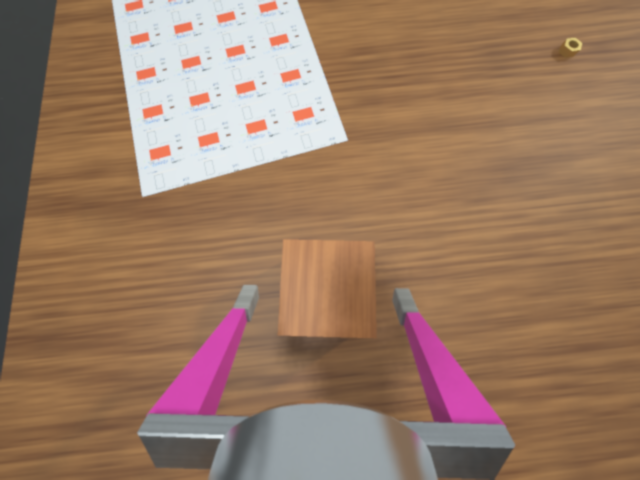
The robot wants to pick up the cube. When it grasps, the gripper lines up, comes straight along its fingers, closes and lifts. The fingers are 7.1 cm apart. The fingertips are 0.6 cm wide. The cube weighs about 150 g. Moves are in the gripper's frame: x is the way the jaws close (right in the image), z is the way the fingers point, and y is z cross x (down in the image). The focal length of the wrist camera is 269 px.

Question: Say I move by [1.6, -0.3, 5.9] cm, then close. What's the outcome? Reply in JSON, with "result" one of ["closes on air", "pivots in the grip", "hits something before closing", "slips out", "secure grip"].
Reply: {"result": "hits something before closing"}

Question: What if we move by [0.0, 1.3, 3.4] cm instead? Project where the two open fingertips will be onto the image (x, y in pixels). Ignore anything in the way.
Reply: [272, 276] and [379, 278]

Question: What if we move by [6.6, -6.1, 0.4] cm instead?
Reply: [396, 176] and [563, 178]

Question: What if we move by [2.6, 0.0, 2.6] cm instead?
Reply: [311, 266] and [427, 268]

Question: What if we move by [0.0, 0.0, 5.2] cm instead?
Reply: [275, 245] and [377, 247]

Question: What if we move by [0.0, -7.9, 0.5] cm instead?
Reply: [242, 130] and [415, 131]

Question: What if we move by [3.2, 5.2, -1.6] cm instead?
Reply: [317, 384] and [445, 387]

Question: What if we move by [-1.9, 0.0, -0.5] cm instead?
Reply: [220, 297] and [358, 300]

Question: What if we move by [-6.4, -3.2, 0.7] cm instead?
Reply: [129, 229] and [270, 231]
